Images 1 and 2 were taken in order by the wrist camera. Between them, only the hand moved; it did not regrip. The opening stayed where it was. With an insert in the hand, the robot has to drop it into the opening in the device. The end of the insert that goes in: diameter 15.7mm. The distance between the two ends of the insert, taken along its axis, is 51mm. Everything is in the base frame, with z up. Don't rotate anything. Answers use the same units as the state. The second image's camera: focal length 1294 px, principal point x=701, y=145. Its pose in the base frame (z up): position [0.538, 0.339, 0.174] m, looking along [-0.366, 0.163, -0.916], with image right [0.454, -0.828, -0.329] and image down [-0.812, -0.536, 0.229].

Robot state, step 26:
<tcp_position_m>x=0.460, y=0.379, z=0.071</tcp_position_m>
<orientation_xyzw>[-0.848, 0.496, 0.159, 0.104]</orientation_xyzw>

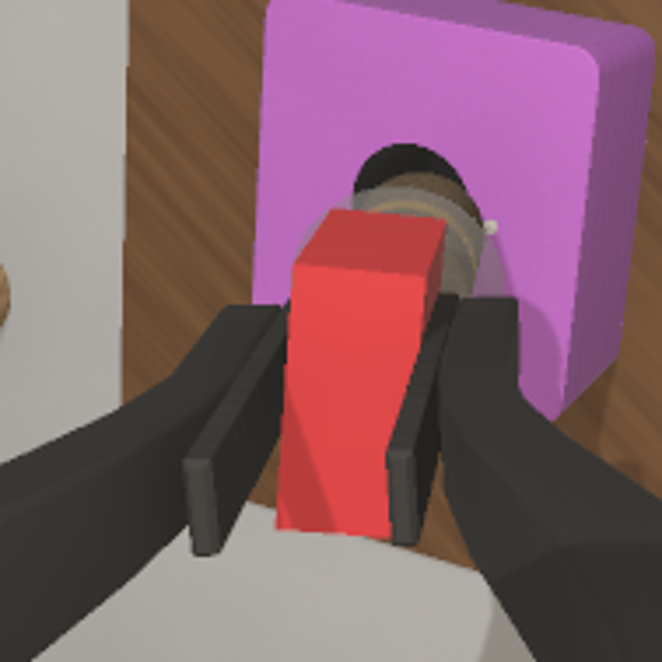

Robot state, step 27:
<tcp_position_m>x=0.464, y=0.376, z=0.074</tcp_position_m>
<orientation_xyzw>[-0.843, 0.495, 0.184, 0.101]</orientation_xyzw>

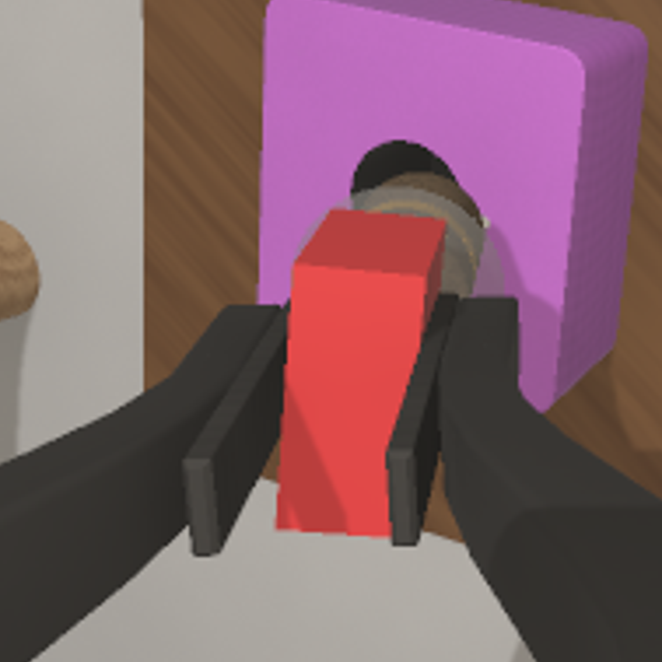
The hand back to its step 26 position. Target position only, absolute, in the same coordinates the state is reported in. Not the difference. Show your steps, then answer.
Now at x=0.464, y=0.376, z=0.074
Move by x=-0.004, y=0.003, z=-0.003
x: 0.464 - 0.004 = 0.460
y: 0.376 + 0.003 = 0.379
z: 0.074 - 0.003 = 0.071
Answer: x=0.460, y=0.379, z=0.071
